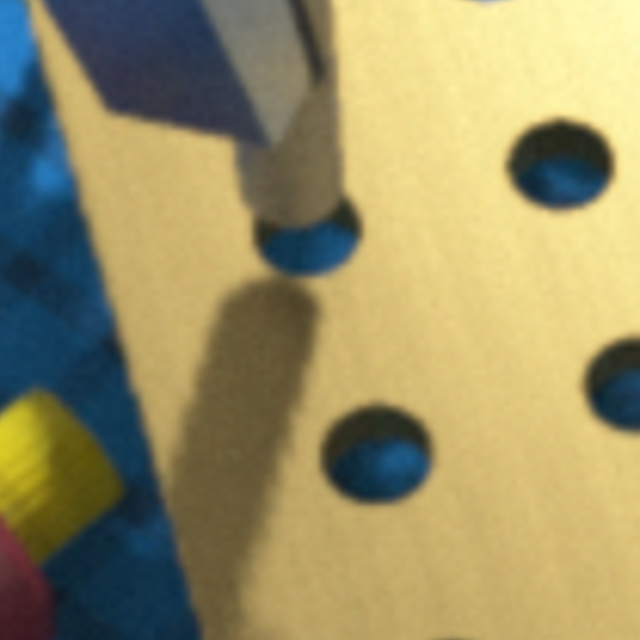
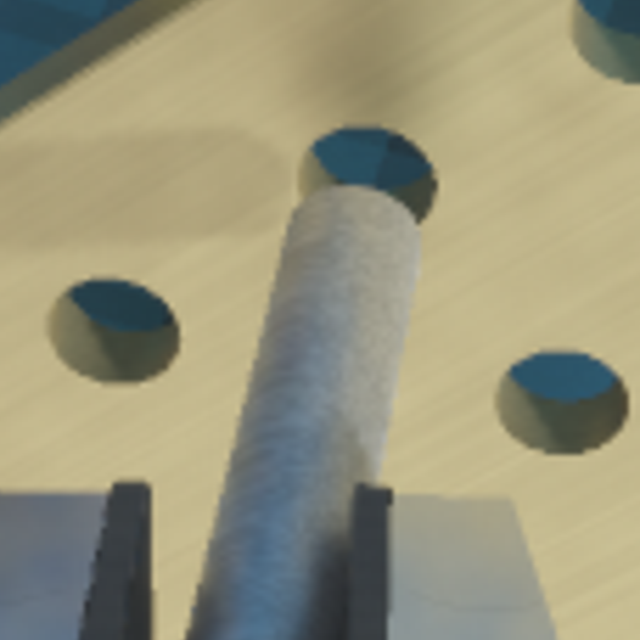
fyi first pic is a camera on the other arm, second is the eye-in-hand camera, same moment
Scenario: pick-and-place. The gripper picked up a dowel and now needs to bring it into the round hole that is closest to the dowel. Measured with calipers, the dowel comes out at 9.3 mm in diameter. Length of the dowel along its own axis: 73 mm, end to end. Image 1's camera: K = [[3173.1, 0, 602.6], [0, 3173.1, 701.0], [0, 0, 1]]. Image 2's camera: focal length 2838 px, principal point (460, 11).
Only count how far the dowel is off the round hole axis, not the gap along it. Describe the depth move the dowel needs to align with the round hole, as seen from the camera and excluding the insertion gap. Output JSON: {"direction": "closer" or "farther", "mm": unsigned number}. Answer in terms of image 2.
{"direction": "farther", "mm": 0.8}
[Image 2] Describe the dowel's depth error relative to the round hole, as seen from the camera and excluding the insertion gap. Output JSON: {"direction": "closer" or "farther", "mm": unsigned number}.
{"direction": "closer", "mm": 0.8}
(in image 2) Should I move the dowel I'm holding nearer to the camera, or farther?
I should move it farther.
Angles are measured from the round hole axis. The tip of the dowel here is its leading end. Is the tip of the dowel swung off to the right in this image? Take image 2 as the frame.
Yes.
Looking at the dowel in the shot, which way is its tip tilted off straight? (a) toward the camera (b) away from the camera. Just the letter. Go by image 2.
a
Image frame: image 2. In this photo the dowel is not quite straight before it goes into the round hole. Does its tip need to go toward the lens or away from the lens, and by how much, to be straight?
Away from the lens, 3.4°
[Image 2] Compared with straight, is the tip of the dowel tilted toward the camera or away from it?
The tip is tilted 3.4° toward the camera.
